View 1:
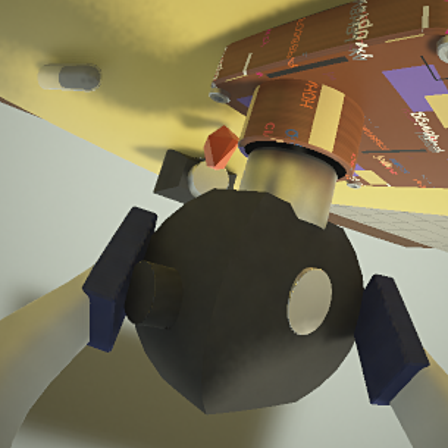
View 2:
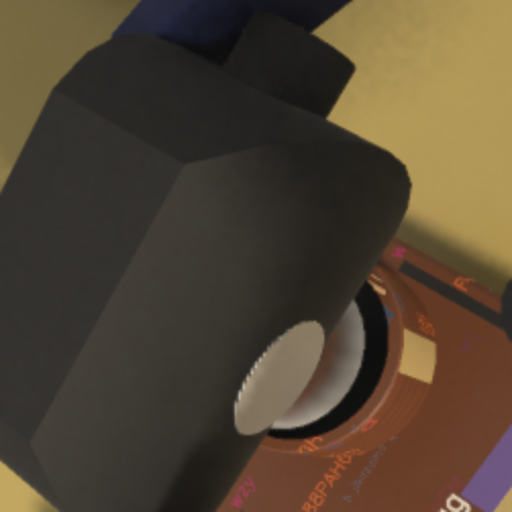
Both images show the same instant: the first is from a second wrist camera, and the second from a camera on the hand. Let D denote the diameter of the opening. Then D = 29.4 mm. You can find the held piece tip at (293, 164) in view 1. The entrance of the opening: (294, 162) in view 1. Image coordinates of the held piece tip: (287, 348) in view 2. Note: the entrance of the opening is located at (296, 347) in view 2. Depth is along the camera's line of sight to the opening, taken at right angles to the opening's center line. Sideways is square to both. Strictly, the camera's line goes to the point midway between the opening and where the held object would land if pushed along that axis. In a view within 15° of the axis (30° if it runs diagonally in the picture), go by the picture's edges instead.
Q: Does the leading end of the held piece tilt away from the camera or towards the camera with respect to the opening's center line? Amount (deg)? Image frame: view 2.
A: 0°
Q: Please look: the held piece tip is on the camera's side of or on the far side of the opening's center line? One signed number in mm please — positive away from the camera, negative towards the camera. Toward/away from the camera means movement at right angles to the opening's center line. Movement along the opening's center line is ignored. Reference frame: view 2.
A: 1.4
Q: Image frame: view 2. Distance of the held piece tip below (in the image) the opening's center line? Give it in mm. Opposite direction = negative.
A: 0.7
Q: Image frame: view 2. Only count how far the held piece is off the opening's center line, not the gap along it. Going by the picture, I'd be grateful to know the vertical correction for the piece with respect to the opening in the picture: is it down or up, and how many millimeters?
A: Up, 0.7 mm
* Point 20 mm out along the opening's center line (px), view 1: (276, 231)
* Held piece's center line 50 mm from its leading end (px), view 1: (247, 338)
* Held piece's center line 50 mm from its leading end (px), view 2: (122, 293)
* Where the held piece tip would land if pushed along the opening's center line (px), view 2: (287, 349)
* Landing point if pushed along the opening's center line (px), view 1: (293, 163)
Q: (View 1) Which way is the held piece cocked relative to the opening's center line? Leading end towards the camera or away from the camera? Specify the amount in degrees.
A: 0°
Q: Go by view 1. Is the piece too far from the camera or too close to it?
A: Too far from the camera, by 1.5 mm.
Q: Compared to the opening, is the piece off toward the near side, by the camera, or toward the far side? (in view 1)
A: Toward the far side, 1.5 mm.
